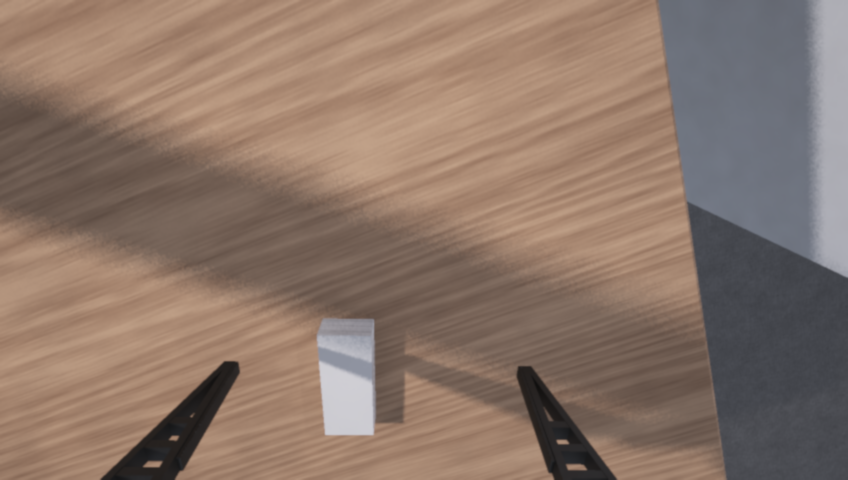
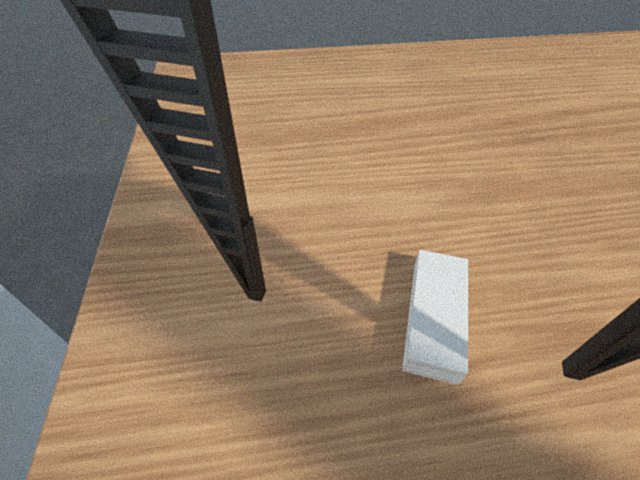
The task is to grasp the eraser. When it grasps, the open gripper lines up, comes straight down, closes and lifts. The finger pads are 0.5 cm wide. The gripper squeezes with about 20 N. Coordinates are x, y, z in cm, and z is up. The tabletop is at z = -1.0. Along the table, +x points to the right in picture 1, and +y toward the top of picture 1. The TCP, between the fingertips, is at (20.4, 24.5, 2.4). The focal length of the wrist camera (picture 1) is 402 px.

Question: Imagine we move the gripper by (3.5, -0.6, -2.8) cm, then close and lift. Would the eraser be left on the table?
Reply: Yes.

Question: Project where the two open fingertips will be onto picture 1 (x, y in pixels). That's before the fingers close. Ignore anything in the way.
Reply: (345, 334) and (578, 339)

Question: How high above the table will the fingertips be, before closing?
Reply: 0.6 cm
